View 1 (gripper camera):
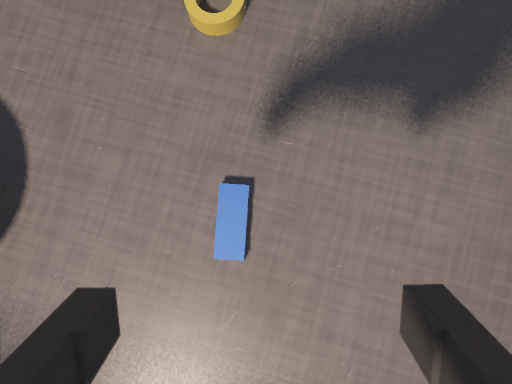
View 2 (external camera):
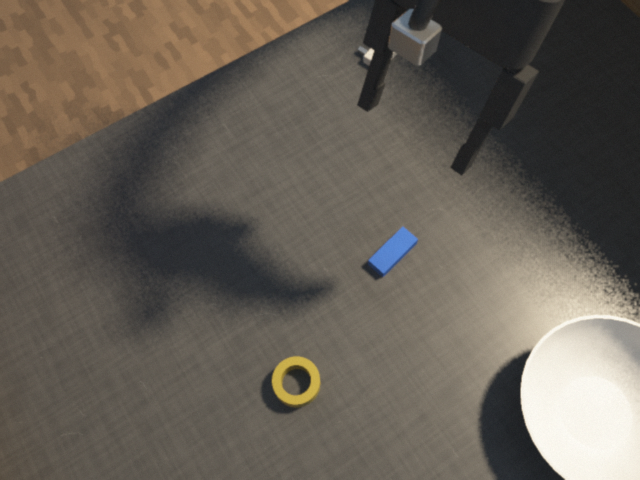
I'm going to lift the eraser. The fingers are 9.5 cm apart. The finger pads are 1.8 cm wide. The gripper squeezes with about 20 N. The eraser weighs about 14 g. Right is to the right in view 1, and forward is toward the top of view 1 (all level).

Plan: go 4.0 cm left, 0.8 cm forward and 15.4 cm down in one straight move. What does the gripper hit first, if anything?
Nothing
